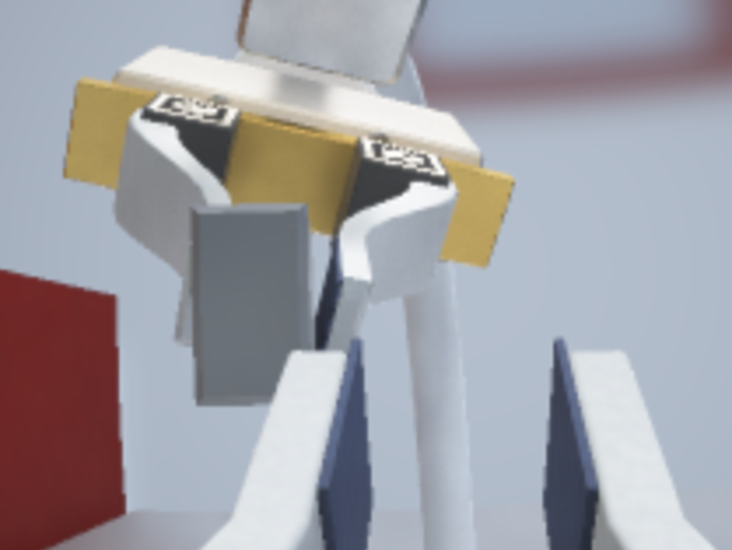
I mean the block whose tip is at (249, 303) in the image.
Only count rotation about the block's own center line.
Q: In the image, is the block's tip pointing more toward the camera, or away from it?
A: Toward
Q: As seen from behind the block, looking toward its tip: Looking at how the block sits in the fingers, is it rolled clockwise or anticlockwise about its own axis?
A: Clockwise
